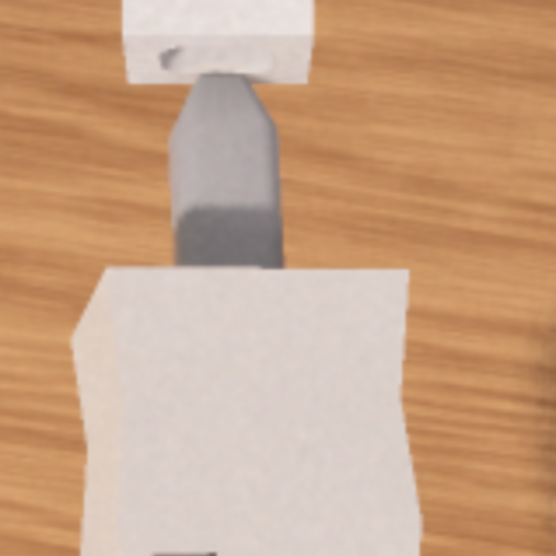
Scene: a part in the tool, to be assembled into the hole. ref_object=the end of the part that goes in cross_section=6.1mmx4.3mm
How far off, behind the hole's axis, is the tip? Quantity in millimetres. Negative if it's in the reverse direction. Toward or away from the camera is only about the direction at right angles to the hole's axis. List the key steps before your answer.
Tip at [220, 81], hole at [217, 60]
Gap along the axis ≈ 0.2 mm
Pushed straight in, it lands at [220, 77]
Its miss has a component of 16.4 px away from the viewer
Scale that way ≈ 5.6 px/mm
Offset = 16.4 / 5.6 = 2.9 mm
=> 2.9

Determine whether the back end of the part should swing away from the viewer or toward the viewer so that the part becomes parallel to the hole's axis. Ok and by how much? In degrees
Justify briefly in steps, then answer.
If it were straight, the part would be seen about 73° from end-on
It's seen about 70° from end-on
Its back end leans 73 - 70 = 3° toward the viewer, so its tip points away from the viewer
=> away, 3°

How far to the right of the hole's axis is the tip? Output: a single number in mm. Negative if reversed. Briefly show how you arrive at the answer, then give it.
Tip at [220, 81], hole at [217, 60]
Gap along the axis ≈ 0.2 mm
Pushed straight in, it lands at [220, 77]
Its miss has a component of 2.8 px to the right
Scale that way ≈ 17.59 px/mm
Offset = 2.8 / 17.59 = 0.2 mm
=> 0.2

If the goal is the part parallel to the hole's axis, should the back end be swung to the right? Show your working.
Tip at [220, 81]
20 mm back along its center line: [235, 424]
If it were straight, that would be at [220, 427]
The difference has a component of 15.0 px to the right
At about 17.49 px/mm, that's 15.0 / 17.49 = 0.9 mm
Its back end leans asin(0.9 / 20) = 3° that way, so its tip points to the left
=> no

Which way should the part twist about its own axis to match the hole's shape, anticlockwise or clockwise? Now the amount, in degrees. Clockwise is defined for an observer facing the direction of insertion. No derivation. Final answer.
anticlockwise, 11°

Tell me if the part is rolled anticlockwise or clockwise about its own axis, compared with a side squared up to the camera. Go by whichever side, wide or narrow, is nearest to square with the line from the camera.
clockwise
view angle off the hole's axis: 72°
